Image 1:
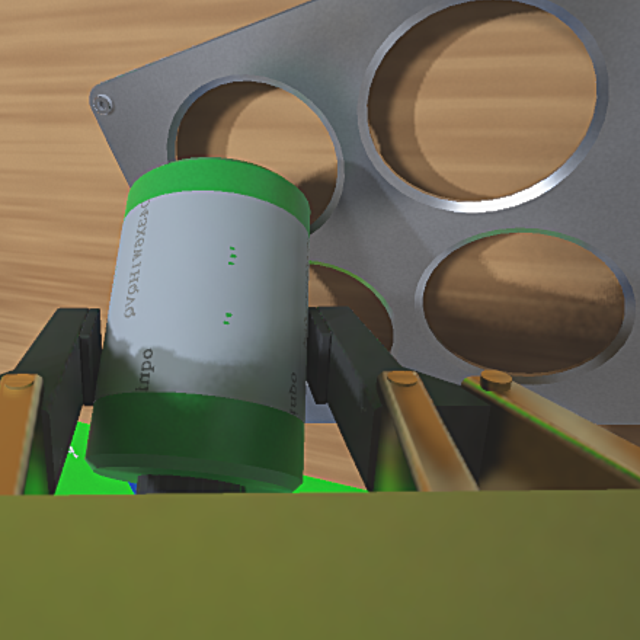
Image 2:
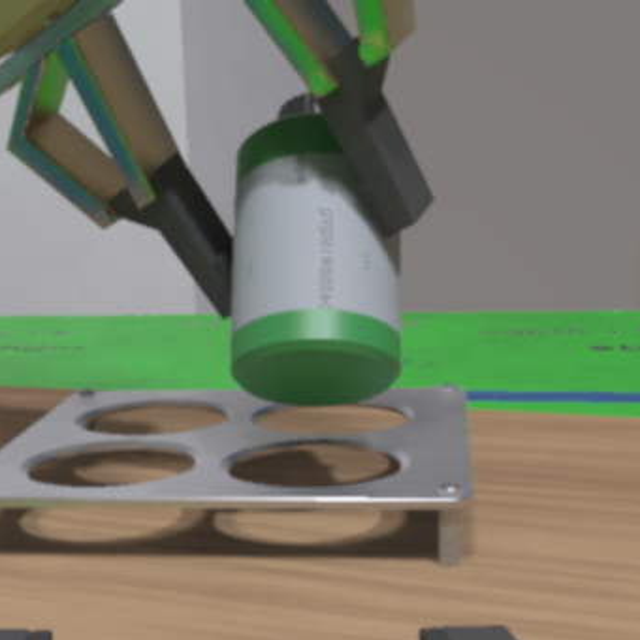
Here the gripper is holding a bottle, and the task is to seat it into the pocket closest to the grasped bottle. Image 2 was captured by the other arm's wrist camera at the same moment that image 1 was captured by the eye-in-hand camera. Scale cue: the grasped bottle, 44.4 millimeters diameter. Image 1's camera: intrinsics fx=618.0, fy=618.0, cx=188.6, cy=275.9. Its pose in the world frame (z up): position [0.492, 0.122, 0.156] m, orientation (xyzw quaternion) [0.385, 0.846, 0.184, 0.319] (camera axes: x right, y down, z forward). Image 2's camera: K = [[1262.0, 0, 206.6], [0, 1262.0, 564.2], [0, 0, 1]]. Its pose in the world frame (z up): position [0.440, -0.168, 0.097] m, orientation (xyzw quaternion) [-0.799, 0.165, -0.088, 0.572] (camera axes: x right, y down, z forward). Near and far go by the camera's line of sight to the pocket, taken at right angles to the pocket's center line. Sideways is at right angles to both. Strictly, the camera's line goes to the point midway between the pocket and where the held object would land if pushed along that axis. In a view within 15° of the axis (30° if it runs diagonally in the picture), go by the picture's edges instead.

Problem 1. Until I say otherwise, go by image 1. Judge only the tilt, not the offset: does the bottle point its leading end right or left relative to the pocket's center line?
left

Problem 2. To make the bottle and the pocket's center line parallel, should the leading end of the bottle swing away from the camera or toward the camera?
away

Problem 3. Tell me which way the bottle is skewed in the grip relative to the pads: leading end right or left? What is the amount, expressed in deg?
6 deg right
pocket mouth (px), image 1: (250, 167)
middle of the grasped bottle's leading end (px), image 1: (218, 205)
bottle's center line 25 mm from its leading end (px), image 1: (209, 299)
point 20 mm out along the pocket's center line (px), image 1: (224, 202)
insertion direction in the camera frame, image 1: [0.40, -0.56, 0.73]
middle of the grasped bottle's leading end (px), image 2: (315, 379)
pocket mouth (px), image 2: (314, 461)
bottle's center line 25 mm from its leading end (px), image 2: (316, 291)
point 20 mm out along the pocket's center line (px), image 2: (312, 387)
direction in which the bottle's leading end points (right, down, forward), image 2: [-0.03, 0.97, -0.23]
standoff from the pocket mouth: 22.1 mm
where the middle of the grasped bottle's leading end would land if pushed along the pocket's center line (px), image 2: (316, 462)
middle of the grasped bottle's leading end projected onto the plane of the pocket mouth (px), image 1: (247, 166)

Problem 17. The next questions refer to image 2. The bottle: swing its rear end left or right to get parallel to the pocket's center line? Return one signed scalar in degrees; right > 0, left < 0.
-2
